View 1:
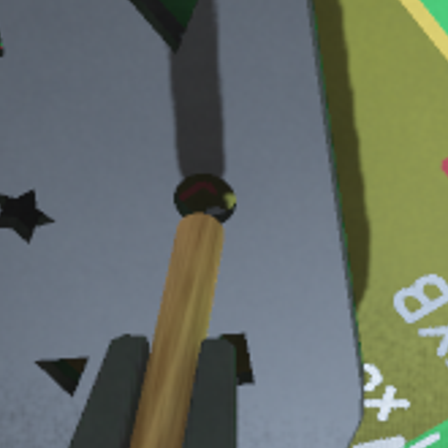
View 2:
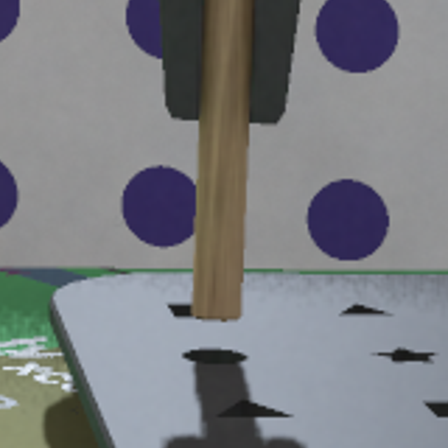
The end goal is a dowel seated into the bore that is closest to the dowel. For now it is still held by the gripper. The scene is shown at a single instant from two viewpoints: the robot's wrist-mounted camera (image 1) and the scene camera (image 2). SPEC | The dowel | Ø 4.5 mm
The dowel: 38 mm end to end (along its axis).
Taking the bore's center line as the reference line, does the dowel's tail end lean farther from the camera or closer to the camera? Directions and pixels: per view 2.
Farther
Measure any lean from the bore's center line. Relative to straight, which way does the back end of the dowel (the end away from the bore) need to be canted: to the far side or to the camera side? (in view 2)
Camera side
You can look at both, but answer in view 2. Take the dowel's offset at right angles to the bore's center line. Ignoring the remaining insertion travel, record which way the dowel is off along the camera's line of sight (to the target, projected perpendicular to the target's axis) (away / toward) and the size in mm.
Away, 1.4 mm
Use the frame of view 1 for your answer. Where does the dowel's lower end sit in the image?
[201, 230]
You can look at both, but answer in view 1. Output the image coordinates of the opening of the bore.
[205, 200]
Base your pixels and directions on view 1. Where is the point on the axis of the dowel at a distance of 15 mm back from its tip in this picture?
[180, 335]
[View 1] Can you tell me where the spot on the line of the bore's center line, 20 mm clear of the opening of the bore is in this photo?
[178, 320]
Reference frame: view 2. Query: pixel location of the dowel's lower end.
[216, 318]
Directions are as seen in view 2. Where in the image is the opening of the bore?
[214, 356]
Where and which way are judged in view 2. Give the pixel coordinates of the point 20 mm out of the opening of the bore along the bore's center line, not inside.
[222, 136]
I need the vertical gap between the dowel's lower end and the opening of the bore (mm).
3.2
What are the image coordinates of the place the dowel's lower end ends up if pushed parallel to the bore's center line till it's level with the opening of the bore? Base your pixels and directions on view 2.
[215, 352]
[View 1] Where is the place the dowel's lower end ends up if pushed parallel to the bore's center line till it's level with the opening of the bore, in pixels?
[204, 212]
